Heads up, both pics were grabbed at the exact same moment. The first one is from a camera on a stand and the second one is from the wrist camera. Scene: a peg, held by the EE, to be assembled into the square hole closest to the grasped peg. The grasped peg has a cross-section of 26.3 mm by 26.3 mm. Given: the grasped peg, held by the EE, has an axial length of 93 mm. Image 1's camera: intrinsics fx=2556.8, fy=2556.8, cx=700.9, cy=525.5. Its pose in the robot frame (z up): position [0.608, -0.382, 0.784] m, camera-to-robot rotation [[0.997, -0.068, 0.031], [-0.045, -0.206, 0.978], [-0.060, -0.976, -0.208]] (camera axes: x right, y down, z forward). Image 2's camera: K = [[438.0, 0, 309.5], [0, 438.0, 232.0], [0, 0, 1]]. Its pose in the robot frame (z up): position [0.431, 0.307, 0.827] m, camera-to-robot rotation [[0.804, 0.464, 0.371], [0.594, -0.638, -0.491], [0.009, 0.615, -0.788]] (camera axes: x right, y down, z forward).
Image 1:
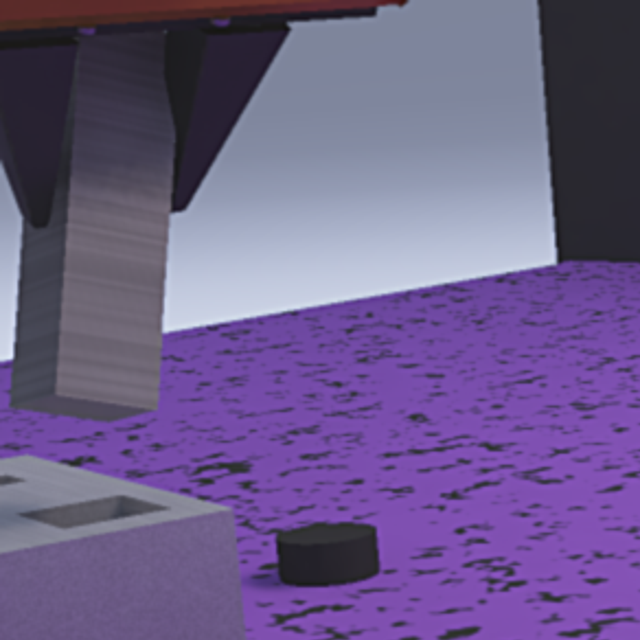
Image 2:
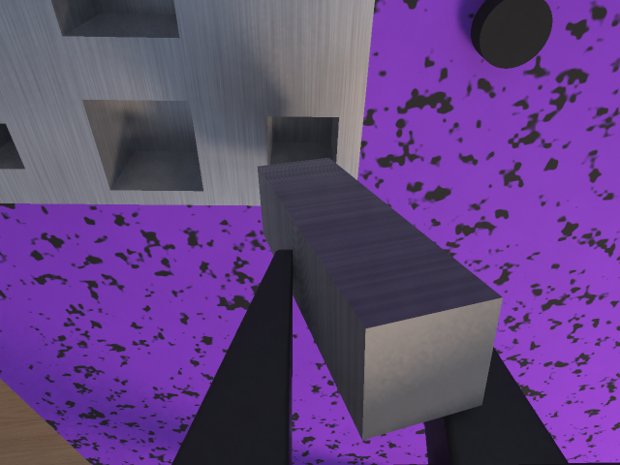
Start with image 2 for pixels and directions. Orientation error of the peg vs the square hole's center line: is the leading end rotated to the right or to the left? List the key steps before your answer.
Leading end at x=295, y=196
50 mm back along its center line: x=344, y=260
If it were straight, that would be at x=292, y=295
The difference has a component of 50.5 px to the right
At about 3.66 px/mm, that's 50.5 / 3.66 = 13.8 mm
Its tail end leans asin(13.8 / 50) = 16° that way, so its leading end points to the left
=> Left

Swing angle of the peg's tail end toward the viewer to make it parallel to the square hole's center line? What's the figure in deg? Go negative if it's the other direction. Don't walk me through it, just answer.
-13

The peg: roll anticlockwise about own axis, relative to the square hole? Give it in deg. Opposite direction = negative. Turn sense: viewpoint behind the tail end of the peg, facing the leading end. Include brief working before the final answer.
Across its leading end, its midline runs from x=260, y=201 to x=329, y=191
Matched to the square hole, that would run from x=260, y=200 to x=329, y=192
So it's rolled about 1° anticlockwise
=> 1

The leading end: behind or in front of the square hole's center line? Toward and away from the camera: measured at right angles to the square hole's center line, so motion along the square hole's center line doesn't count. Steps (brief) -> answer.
Image 2: leading end at x=295, y=196, square hole at x=301, y=150
Image 1: leading end at x=83, y=409, square hole at x=93, y=511
Let g be the gap along the axis, d the offset away from image 2's camera, and s the offset to the right in image 2
s ≈ -2.0 mm
In image 2 it looks 16.7 mm out along the axis: 0.46 g + 0.89 d + 0.01 s = 16.7
In image 1 it looks 24.8 mm out along the axis: 0.98 g - 0.17 d + 0.07 s = 24.8
Solving: g = 26.3 mm, d = 5.2 mm
=> Behind

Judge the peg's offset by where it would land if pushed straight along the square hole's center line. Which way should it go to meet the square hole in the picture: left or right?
Right

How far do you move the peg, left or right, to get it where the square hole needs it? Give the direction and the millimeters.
2.0 mm right
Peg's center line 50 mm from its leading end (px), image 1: x=96, y=207
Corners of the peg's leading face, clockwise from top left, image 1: x=8, y=408, x=55, y=394, x=157, y=410, x=108, y=422
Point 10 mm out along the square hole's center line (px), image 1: x=89, y=471
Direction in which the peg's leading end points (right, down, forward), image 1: [-0.03, 0.99, -0.13]
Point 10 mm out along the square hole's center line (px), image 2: x=301, y=162
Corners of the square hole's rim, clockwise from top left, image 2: x=264, y=116, x=339, y=117, x=335, y=181, x=268, y=180
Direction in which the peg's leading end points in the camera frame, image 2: [-0.29, -0.41, 0.86]
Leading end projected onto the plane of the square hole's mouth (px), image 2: x=296, y=161
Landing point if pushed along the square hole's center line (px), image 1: x=95, y=515

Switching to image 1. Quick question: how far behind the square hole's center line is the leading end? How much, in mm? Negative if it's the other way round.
-5.6
